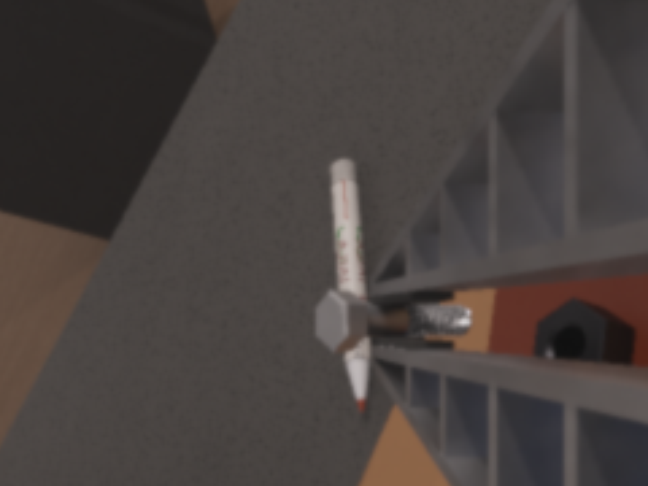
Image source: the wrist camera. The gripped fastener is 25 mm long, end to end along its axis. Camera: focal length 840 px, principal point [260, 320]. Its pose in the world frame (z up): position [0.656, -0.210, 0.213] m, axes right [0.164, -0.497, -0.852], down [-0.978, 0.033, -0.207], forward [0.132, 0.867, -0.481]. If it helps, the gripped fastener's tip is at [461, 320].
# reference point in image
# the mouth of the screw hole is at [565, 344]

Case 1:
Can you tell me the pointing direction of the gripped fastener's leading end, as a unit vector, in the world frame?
[0.21, -0.01, -0.98]

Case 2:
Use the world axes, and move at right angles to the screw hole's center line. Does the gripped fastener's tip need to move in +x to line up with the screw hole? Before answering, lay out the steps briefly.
Move down in the image ≈ -0.9 mm, along [-0.97, 0.23, 0.00]
Move away from the camera ≈ -11.7 mm, along [0.23, 0.97, 0.00]
x: -0.9 × -0.97 + -11.7 × 0.23 = -1.8 mm
Final answer: no

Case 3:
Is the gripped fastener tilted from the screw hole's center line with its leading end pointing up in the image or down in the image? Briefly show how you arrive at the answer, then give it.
Leading end at [461, 320]
20 mm back along its center line: [358, 320]
If it were straight, that would be at [360, 292]
The difference has a component of 27.9 px down in the image
At about 6.82 px/mm, that's 27.9 / 6.82 = 4.1 mm
Its tail end leans asin(4.1 / 20) = 12° that way, so its leading end points up in the image
Final answer: up

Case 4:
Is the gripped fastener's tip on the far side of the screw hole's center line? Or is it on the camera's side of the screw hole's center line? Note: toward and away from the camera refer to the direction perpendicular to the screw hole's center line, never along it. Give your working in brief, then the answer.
Leading end at [461, 320], screw hole at [565, 344]
Gap along the axis ≈ 10.8 mm
Pushed straight in, it lands at [509, 334]
Its miss has a component of 56.3 px away from the camera
Scale that way ≈ 4.82 px/mm
Offset = 56.3 / 4.82 = 11.7 mm
Final answer: far side
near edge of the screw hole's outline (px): [581, 349]
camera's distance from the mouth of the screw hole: 13.6 cm
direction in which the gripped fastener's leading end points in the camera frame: [0.87, 0.00, 0.49]
